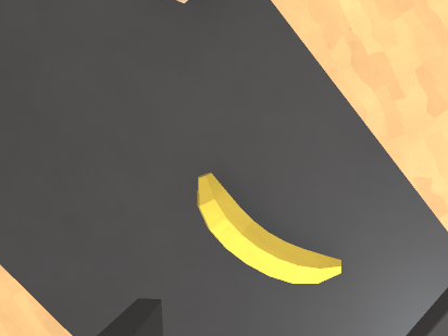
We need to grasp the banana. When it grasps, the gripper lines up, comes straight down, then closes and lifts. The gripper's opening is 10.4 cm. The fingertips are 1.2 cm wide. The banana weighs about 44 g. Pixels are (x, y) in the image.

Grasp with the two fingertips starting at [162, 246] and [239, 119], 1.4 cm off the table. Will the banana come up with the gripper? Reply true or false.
false
